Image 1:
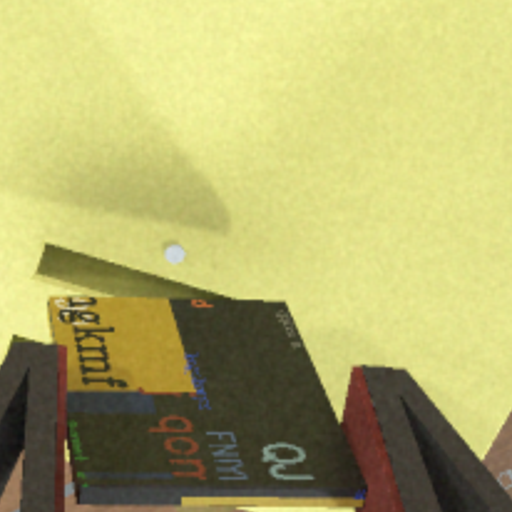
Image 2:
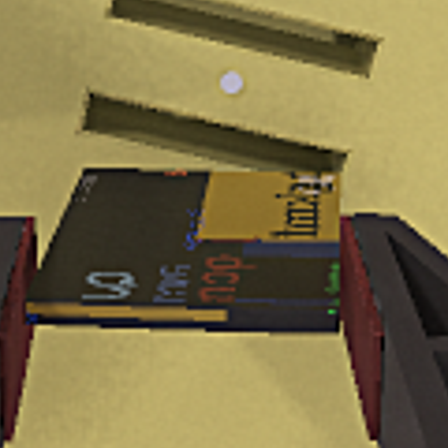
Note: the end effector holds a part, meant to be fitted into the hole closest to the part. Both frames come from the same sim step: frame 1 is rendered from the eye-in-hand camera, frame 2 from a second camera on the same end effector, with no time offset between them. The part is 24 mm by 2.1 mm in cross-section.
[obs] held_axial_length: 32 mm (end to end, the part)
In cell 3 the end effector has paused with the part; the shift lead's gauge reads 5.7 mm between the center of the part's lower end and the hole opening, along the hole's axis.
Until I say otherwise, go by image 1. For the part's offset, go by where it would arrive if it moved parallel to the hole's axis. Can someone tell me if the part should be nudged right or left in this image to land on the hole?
It should be nudged left.

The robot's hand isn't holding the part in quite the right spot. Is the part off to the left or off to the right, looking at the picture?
It's off to the right.

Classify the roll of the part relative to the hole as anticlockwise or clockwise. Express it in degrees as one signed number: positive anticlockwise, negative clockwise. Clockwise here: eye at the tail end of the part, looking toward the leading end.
14

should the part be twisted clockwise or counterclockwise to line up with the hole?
clockwise

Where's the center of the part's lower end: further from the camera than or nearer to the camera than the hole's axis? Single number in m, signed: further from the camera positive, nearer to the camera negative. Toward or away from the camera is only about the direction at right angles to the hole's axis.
-0.0018

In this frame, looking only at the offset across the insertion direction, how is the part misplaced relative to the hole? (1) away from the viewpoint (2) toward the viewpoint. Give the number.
2
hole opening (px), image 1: (157, 294)
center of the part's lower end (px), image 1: (166, 306)
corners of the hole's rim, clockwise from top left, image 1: (46, 245), (278, 314), (265, 343), (35, 275)
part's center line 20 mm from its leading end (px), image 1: (198, 416)
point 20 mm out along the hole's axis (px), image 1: (166, 401)
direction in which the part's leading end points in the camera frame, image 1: [-0.06, -0.49, 0.87]
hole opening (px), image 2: (215, 143)
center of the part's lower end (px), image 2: (212, 180)
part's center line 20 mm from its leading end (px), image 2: (193, 260)
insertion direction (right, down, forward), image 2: [0.01, -0.23, 0.97]
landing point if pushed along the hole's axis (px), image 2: (210, 162)
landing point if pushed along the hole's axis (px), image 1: (163, 279)

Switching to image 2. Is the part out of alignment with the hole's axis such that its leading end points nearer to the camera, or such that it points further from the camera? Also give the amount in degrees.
nearer, 1°
